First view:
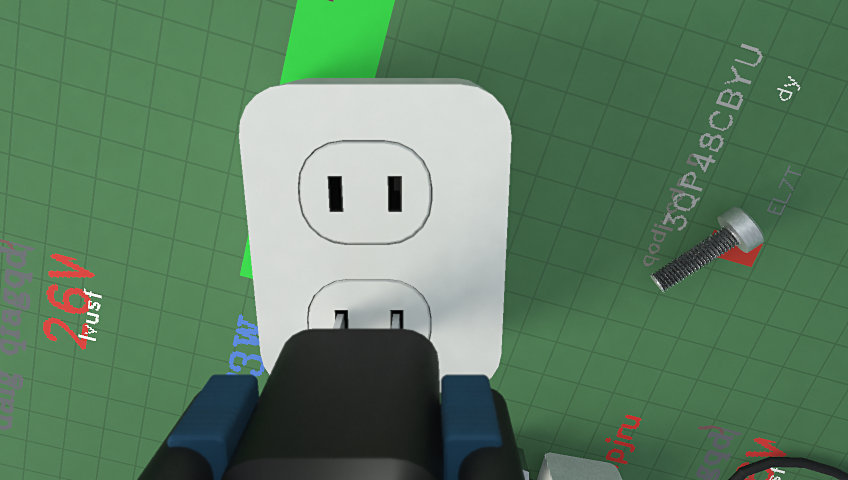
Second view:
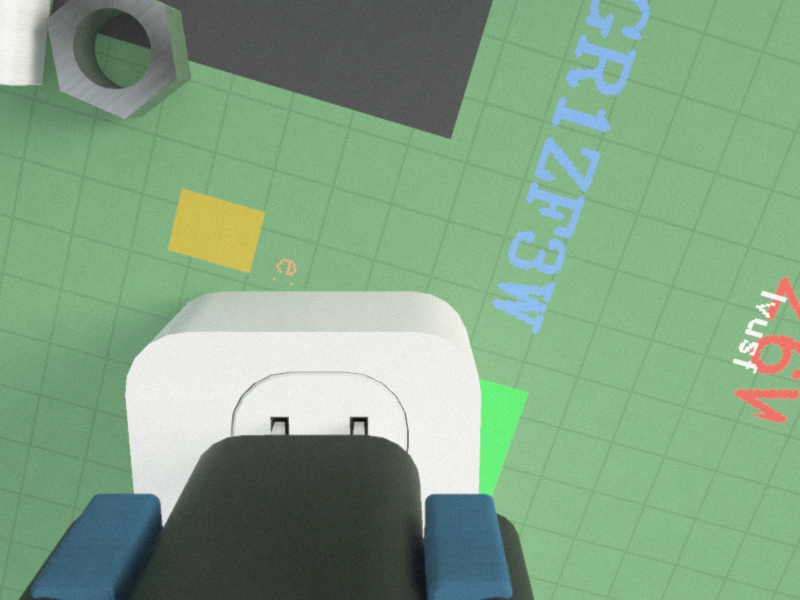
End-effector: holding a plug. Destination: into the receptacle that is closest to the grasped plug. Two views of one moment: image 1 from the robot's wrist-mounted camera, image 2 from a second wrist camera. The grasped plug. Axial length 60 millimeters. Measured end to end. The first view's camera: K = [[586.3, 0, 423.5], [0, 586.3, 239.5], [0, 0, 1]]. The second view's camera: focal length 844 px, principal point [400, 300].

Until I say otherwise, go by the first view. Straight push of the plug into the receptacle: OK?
Yes. It's lined up and straight, so push it straight in.

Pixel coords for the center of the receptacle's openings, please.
[369, 325]

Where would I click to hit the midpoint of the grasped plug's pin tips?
[369, 325]

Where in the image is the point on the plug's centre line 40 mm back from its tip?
[347, 435]

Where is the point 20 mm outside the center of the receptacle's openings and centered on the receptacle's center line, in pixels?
[360, 370]

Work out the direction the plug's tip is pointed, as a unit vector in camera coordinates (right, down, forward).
[0.00, -0.32, 0.95]

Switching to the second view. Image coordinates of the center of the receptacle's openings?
[319, 439]

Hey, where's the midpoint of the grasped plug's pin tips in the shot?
[320, 439]

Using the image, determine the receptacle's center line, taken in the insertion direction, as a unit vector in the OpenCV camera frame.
[0.00, -0.25, 0.97]

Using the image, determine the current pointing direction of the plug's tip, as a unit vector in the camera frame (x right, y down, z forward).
[0.00, -0.25, 0.97]

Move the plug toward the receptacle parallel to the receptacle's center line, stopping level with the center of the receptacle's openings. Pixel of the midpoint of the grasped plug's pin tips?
[320, 438]

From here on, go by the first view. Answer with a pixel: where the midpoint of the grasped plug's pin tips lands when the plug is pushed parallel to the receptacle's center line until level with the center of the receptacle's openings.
[369, 325]
